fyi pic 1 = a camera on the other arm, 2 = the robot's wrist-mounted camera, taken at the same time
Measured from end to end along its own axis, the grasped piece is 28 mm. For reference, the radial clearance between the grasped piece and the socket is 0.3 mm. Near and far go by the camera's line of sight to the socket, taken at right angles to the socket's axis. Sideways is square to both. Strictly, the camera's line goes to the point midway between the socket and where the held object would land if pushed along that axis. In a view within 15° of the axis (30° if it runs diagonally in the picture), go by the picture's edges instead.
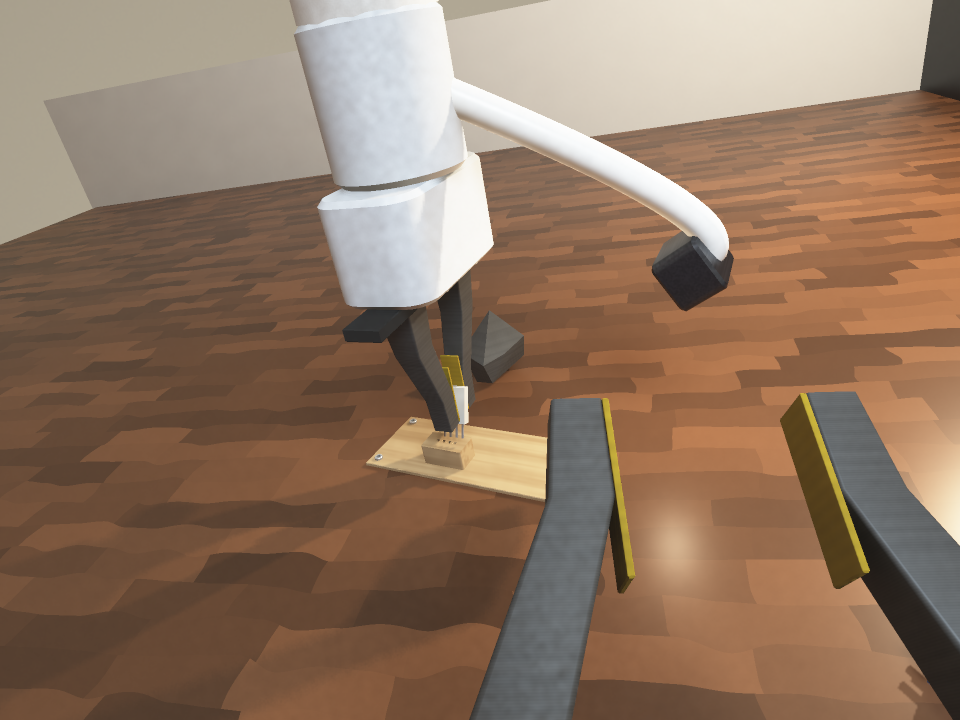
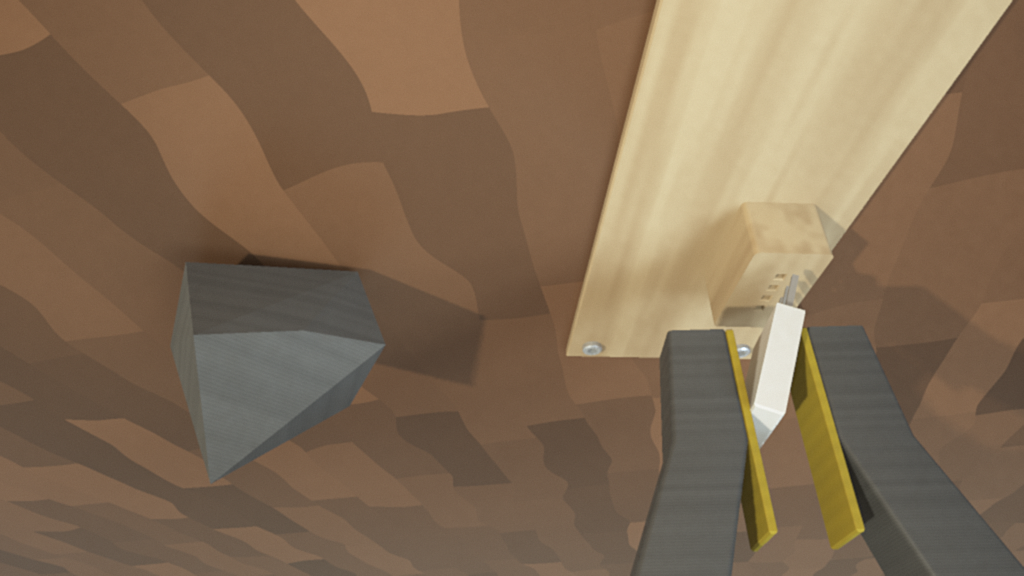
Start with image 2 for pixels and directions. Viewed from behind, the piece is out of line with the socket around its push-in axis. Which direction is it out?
Counterclockwise
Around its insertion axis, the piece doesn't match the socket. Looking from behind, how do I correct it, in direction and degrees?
Clockwise by 5°
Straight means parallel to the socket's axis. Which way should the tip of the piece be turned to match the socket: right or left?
Left
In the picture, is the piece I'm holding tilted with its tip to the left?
No
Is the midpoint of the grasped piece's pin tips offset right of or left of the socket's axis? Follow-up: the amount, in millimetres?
2.7 mm right
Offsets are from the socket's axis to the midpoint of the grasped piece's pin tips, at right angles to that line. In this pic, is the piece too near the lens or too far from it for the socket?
Too near
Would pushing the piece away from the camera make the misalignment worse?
No
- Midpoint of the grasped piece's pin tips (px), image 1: (453, 437)
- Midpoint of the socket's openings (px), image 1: (446, 441)
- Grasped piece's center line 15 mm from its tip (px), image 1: (453, 409)
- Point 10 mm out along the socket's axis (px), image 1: (442, 426)
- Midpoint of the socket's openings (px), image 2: (769, 293)
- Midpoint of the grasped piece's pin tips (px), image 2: (785, 293)
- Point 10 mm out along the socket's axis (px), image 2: (781, 339)
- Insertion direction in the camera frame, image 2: [-0.02, -0.83, 0.56]
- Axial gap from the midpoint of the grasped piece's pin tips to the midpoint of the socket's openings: 3.9 mm
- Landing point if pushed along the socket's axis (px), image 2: (780, 275)
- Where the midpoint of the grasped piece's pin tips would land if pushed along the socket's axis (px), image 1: (455, 443)
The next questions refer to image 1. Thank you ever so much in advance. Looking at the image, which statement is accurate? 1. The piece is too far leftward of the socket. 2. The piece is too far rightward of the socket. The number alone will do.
2
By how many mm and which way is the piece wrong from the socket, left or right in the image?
4.6 mm right
